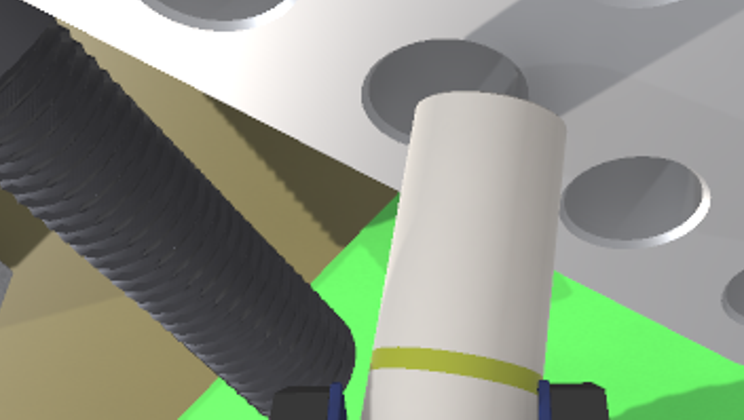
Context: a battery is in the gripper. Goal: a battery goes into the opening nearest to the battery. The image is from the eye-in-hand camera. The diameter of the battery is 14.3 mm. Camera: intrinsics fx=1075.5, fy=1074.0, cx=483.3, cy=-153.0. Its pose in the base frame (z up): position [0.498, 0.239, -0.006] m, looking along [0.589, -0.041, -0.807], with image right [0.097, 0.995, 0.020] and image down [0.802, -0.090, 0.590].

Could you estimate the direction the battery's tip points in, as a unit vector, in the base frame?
[-0.32, 0.19, -0.93]

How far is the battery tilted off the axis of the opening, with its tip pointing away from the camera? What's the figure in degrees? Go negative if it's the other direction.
-20

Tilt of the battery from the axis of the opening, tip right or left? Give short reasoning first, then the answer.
Tip at [491, 117]
20 mm back along its center line: [459, 347]
If it were straight, that would be at [498, 318]
The difference has a component of 37.9 px left
At about 12.33 px/mm, that's 37.9 / 12.33 = 3.1 mm
Its tail end leans asin(3.1 / 20) = 9° that way, so its tip points right
So: Right

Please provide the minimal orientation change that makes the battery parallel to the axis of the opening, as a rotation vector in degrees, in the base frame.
[-11, -19, 0]

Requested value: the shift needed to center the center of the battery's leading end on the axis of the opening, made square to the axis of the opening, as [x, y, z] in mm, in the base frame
[-0.3, -4.4, 0.0]

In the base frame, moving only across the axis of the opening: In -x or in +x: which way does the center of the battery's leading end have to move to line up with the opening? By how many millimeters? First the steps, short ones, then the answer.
Move right ≈ -4.4 mm, along [0.10, 1.00, 0.00]
Move away from the camera ≈ 0.1 mm, along [1.00, -0.10, 0.00]
x: -4.4 × 0.1 + 0.1 × 1.0 = -0.3 mm
So: -x, 0.3 mm

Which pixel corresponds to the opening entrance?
[445, 97]

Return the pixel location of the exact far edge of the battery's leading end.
[494, 142]

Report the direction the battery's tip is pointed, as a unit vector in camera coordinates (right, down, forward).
[0.14, -0.82, 0.55]

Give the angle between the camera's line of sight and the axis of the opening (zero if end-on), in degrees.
49°

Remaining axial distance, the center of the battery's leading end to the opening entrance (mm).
2.5 mm

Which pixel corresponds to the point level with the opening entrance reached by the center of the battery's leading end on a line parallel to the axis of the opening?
[490, 96]

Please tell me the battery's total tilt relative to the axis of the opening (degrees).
22°
